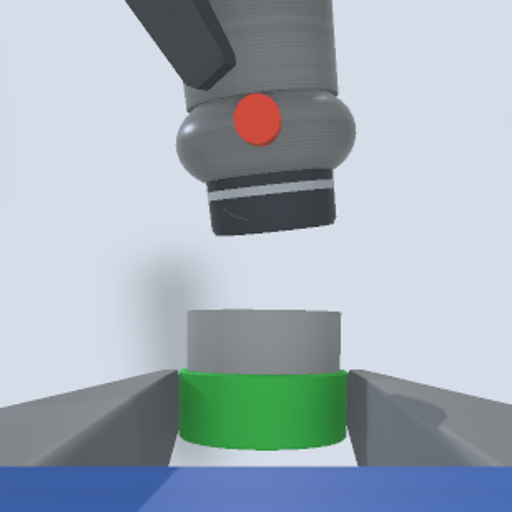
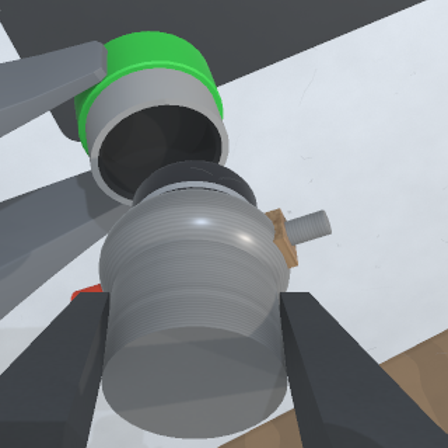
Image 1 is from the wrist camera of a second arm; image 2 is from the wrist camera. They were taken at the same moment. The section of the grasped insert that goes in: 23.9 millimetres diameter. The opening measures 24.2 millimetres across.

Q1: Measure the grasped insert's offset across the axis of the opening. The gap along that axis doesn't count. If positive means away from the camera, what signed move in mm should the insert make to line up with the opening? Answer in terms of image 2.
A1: -0.8 mm
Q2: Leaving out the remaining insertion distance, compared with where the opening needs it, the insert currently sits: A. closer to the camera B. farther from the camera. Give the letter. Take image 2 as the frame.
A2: B
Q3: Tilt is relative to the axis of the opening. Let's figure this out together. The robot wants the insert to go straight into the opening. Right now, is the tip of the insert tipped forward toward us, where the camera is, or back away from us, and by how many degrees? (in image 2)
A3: Back away from us, 3 degrees.
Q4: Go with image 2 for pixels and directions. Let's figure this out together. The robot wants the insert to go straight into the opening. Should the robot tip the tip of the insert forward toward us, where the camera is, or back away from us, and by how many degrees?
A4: Forward toward us, 3 degrees.
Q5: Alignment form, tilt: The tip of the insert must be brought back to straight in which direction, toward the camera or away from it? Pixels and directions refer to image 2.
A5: The tip must be brought back 3° toward the camera.
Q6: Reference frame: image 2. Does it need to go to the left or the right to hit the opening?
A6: left
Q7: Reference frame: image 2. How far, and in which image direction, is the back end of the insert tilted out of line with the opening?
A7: 11° to the left
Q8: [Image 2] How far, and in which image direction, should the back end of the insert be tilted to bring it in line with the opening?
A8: 11° to the right
